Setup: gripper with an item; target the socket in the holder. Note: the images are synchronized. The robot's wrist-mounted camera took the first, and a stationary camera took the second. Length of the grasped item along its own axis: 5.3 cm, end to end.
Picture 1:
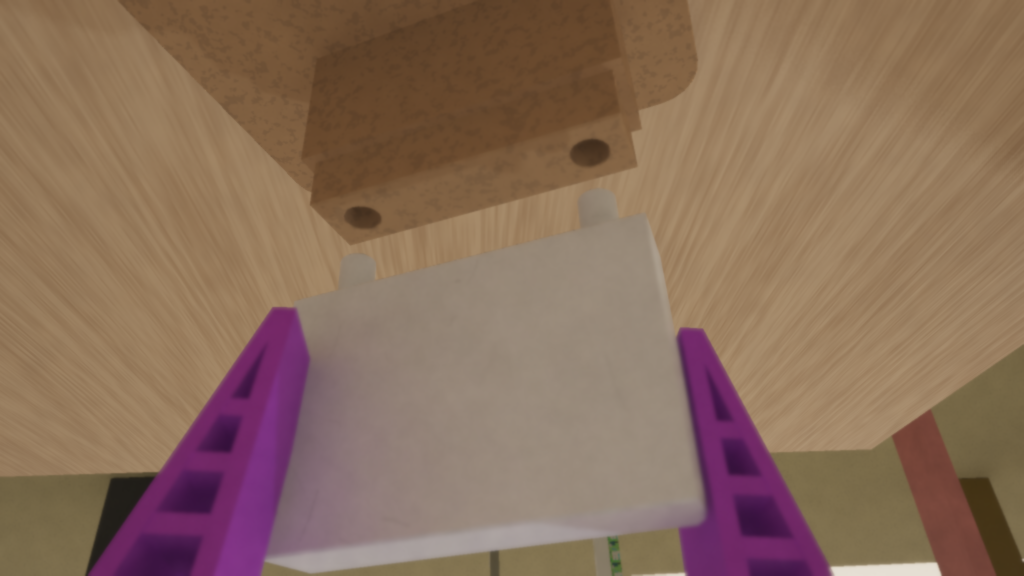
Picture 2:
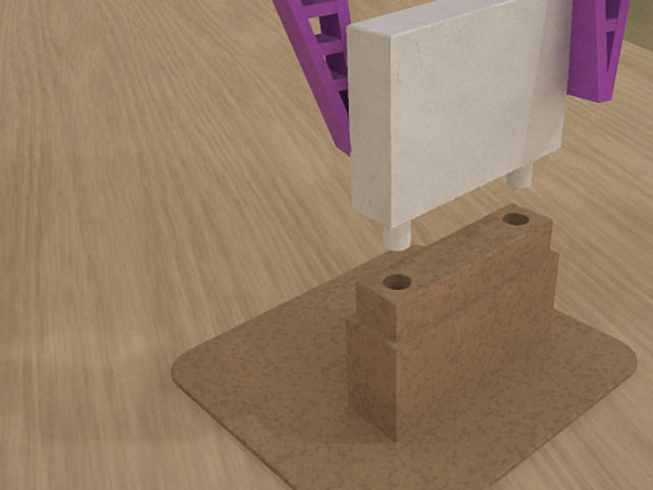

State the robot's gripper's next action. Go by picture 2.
It's lined up and straight, so push it straight in.
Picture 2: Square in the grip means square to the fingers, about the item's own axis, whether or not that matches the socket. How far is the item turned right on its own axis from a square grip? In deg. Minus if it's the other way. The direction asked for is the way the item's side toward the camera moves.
+23
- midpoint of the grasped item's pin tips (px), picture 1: (471, 231)
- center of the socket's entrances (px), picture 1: (470, 187)
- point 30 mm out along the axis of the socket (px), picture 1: (473, 328)
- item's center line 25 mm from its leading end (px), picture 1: (473, 356)
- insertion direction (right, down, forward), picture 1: [-0.05, -0.85, 0.53]
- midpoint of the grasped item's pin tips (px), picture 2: (461, 213)
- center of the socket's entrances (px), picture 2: (459, 248)
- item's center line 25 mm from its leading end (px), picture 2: (465, 121)
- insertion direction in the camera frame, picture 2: [0.04, 0.87, 0.50]
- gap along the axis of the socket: 10.1 mm
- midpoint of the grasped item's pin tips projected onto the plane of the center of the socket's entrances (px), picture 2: (459, 248)
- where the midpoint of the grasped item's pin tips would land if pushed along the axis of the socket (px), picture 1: (470, 187)
